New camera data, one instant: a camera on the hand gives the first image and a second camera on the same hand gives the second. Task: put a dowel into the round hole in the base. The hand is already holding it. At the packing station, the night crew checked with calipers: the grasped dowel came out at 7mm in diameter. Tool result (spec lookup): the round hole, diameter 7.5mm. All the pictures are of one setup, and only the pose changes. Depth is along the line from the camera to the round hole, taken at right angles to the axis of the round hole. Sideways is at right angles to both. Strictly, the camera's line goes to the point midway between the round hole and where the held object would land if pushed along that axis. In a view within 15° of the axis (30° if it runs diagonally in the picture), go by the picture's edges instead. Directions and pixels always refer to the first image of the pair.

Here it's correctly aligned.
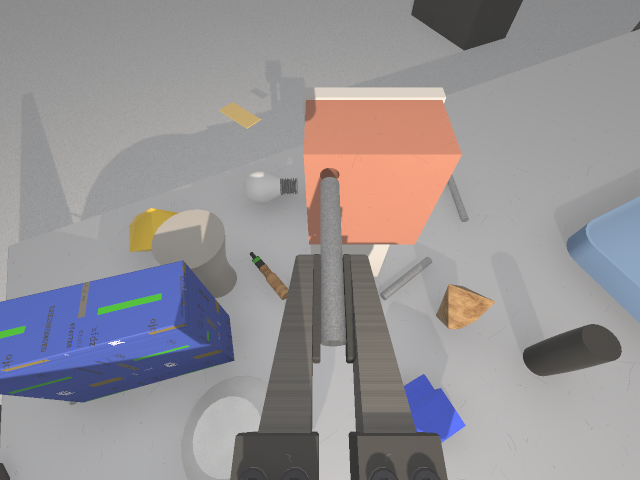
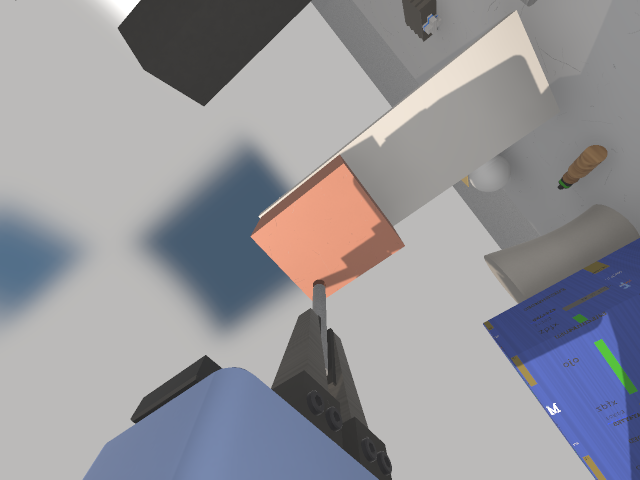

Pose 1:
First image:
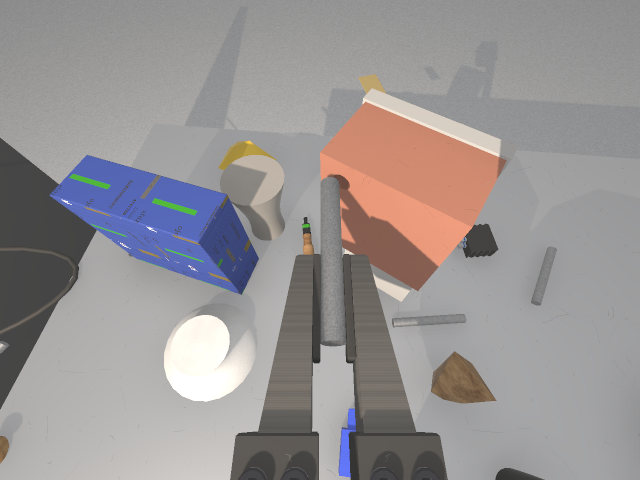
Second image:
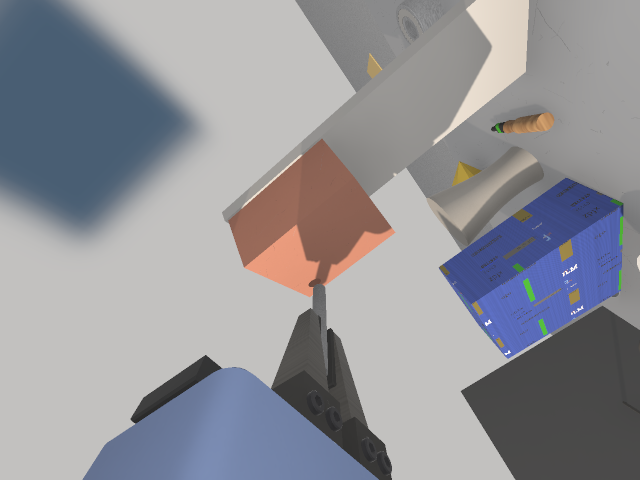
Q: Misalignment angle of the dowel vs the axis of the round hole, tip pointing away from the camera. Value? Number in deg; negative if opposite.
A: 19

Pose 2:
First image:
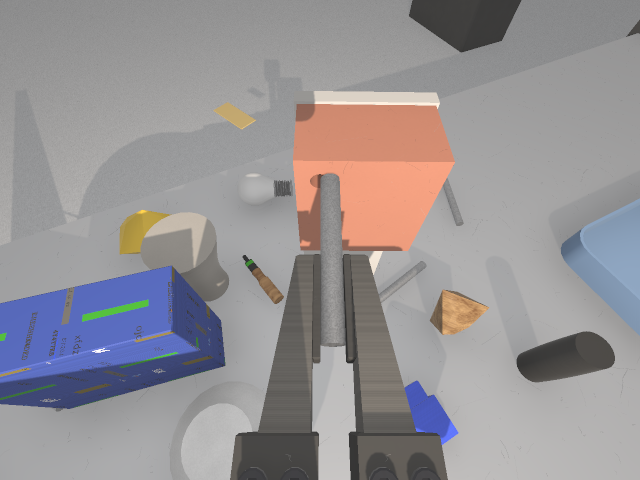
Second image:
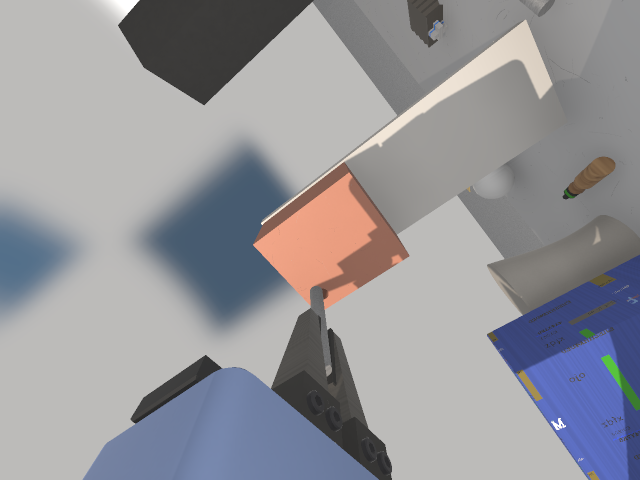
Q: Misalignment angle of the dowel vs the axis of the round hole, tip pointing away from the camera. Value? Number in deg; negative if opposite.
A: -4
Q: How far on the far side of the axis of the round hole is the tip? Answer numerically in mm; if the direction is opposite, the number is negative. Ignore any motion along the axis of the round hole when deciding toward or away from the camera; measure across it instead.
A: -1.2

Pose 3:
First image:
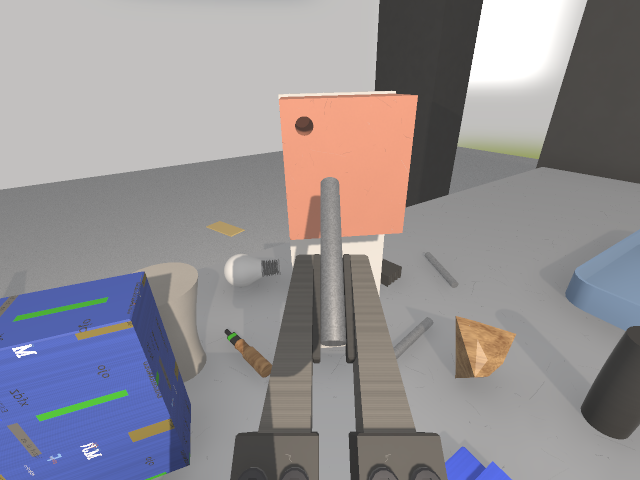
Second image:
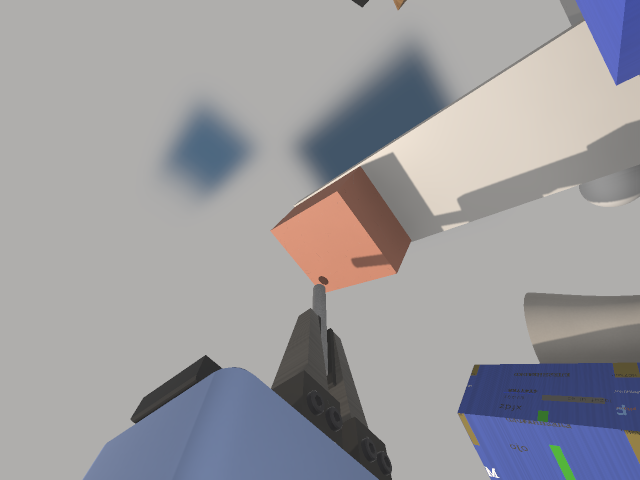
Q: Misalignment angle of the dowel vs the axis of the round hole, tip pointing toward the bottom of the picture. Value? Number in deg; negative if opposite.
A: -31
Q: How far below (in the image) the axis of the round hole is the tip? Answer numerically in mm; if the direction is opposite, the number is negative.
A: 17.8

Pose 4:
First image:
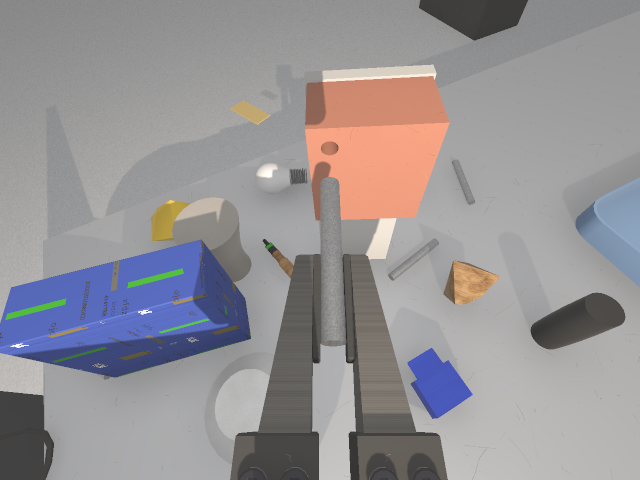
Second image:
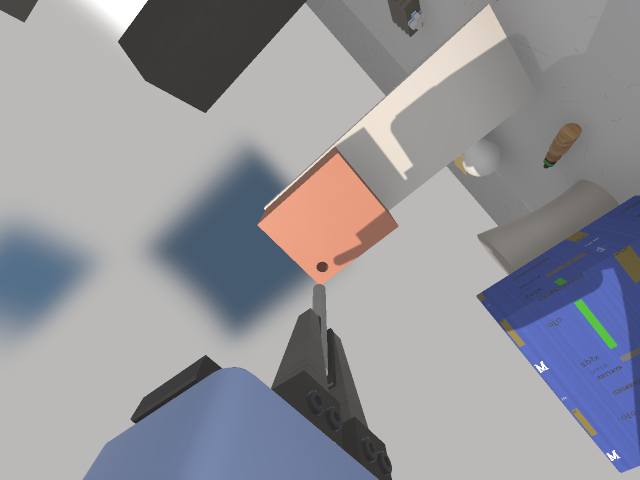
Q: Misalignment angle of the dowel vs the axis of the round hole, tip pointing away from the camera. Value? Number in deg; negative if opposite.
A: 0
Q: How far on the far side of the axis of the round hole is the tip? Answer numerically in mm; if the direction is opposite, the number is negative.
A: -2.7

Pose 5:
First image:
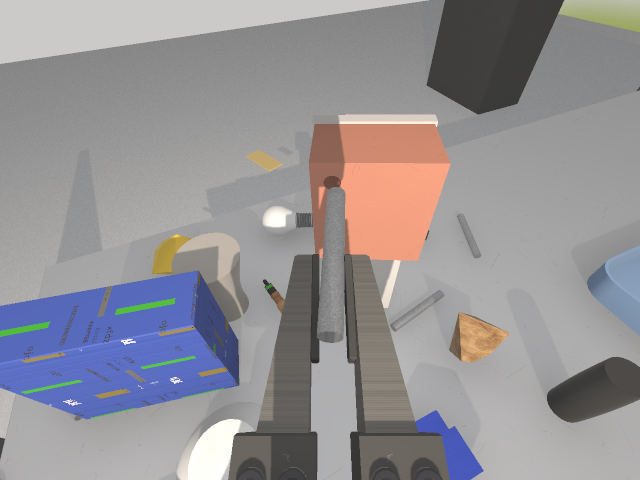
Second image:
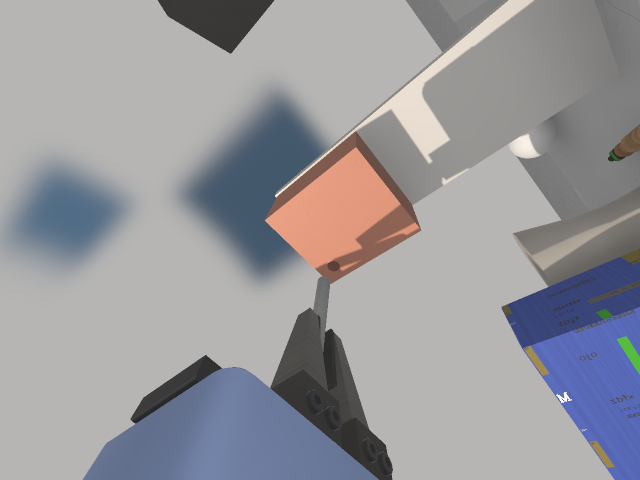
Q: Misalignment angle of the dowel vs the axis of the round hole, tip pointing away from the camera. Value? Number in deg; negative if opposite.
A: 0
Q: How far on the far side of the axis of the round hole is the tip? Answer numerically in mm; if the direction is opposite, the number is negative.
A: -4.3
